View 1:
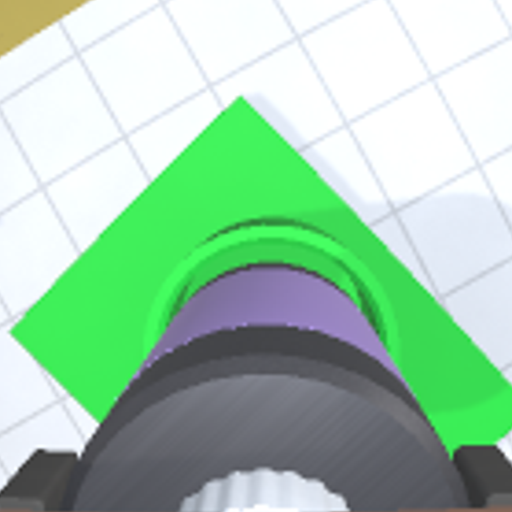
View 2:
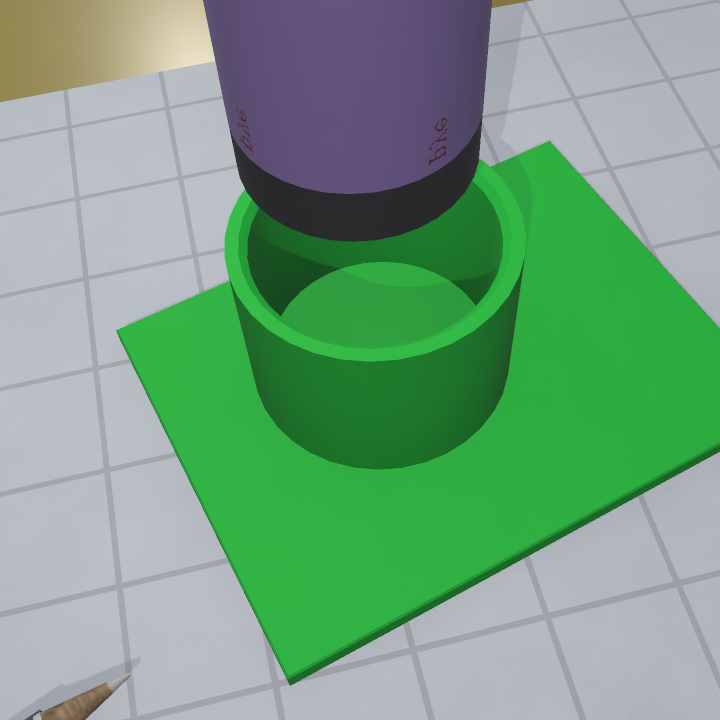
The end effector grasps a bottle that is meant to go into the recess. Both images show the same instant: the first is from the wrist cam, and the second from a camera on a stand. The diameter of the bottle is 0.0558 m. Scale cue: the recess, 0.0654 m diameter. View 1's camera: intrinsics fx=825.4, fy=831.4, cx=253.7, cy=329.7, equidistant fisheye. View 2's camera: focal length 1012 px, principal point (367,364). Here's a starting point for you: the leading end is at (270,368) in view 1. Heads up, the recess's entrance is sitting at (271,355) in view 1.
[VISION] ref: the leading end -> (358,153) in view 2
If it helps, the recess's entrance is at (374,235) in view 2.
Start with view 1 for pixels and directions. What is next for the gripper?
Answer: It's lined up and straight, so slide it straight in.

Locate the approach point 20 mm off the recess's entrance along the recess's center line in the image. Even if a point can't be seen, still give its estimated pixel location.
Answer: (271,371)

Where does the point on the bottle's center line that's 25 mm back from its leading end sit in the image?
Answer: (269,392)

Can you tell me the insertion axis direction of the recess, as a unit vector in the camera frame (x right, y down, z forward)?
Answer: [0.02, -0.18, 0.98]

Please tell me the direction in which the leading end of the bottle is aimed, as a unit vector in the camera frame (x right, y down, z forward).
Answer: [0.03, -0.18, 0.98]

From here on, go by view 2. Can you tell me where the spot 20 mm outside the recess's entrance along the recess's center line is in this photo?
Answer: (371,180)

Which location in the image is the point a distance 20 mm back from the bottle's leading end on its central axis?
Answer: (354,86)

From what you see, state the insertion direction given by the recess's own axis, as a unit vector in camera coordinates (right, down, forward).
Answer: [0.04, 0.54, 0.84]

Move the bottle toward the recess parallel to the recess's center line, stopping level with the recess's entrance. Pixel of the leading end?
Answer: (363,233)

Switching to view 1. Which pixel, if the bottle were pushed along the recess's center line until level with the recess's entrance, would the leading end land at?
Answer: (270,346)
